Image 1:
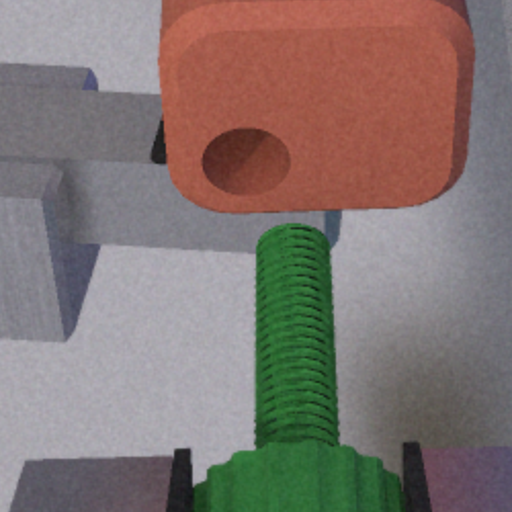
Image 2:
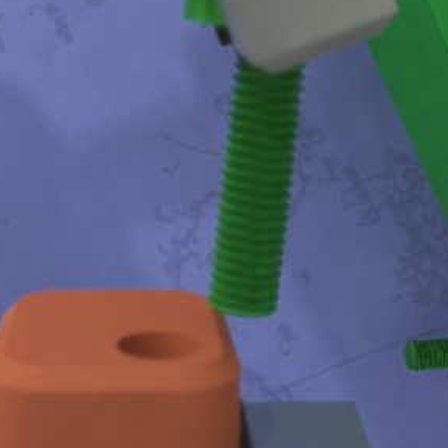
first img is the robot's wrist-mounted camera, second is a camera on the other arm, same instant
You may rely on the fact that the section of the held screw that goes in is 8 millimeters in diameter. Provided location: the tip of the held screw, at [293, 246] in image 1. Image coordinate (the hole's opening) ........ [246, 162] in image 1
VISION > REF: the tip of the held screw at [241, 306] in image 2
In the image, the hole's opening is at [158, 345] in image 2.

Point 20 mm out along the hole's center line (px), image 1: [247, 302]
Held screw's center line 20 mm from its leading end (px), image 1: [296, 403]
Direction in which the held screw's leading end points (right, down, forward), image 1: [-0.04, -0.70, 0.72]
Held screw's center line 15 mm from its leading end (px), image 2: [257, 174]
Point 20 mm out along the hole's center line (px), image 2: [160, 160]
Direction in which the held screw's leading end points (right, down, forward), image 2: [-0.10, 0.98, 0.20]
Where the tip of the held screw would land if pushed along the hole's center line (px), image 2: [241, 331]
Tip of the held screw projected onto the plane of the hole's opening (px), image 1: [292, 228]
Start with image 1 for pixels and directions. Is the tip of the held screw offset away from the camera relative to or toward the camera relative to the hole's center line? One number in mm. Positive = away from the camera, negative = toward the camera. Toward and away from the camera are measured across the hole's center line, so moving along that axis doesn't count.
9.3
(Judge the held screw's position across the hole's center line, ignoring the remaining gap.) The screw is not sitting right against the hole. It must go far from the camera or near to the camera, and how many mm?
Near to the camera, by 9.3 mm.
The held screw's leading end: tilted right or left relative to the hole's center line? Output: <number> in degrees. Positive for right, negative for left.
1
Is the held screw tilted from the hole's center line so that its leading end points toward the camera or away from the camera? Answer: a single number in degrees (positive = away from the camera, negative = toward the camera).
-5
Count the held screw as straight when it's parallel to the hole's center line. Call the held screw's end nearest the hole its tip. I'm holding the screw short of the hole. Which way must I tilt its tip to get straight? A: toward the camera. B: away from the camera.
B
